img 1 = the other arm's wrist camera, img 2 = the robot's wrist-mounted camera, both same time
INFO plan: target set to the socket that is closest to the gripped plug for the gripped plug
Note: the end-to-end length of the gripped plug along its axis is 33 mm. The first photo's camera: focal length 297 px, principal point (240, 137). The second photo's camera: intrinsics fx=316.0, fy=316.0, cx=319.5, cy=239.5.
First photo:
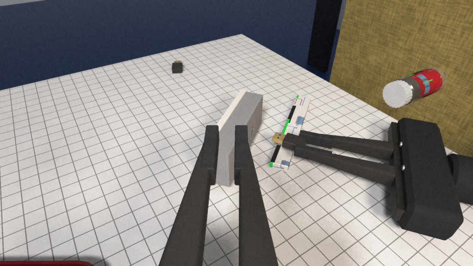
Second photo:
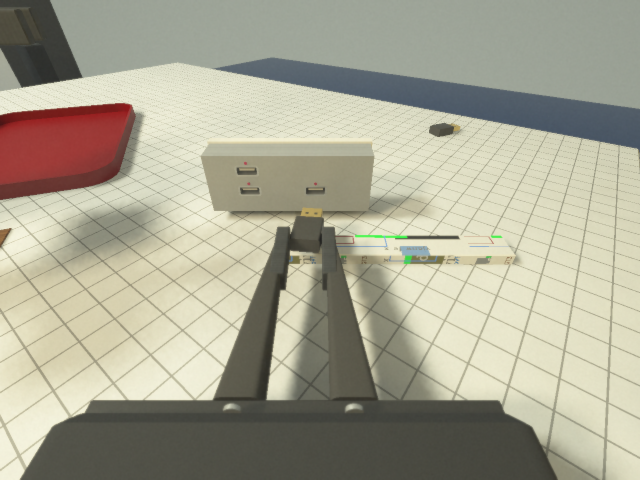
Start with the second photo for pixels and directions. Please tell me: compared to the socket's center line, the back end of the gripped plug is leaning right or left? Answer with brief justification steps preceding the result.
Tip at (312, 211)
30 mm back along its center line: (305, 241)
If it were straight, that would be at (311, 242)
The difference has a component of 6.2 px left
At about 1.88 px/mm, that's 6.2 / 1.88 = 3.3 mm
Its back end leans asin(3.3 / 30) = 6° that way, so its tip points right
Answer: Left

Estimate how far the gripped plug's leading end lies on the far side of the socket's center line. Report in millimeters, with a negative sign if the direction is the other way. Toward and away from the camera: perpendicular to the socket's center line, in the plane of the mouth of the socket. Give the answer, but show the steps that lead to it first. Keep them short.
The second photo: tip at (312, 211), socket at (315, 190)
The first photo: tip at (273, 136), socket at (252, 130)
Let g be the gap along the axis, d the offset away from the second photo's camera, and s the offset to the right in the second photo
s ≈ -1.5 mm
In the second photo it looks 12.1 mm out along the axis: 0.49 g + 0.87 d + 0.01 s = 12.1
In the first photo it looks 23.3 mm out along the axis: 0.98 g + 0.13 d + 0.18 s = 23.3
Solving: g = 24.0 mm, d = 0.4 mm
Answer: +0.4

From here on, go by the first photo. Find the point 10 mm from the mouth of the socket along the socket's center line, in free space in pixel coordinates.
(261, 132)

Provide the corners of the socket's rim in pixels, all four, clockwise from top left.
(254, 125), (254, 129), (250, 136), (250, 132)

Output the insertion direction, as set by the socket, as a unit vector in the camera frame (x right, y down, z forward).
[-0.94, -0.21, 0.26]

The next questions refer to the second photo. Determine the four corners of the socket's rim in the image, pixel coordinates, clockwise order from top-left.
(305, 187), (325, 187), (325, 194), (306, 194)

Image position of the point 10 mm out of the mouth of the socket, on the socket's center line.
(315, 198)

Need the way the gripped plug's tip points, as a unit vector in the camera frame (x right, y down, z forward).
[0.11, -0.62, 0.78]

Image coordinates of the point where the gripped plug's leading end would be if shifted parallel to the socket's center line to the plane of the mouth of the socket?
(313, 191)

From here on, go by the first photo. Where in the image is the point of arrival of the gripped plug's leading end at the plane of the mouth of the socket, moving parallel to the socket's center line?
(252, 131)
